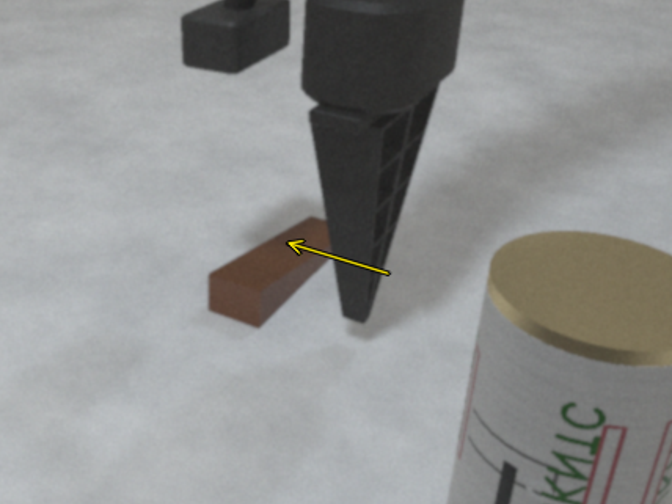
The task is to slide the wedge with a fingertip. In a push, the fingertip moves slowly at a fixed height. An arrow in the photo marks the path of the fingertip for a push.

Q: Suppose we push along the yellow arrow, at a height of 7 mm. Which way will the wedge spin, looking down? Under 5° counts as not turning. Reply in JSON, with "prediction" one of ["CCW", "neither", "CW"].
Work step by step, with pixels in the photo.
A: The push goes from [388, 273] to [289, 243].
In the photo, it goes mostly left.
The center of mass is at [275, 269].
The push's line passes above the center of mass.
Pushing left, above the center of mass, turns it counterclockwise.
Answer: {"prediction": "CCW"}
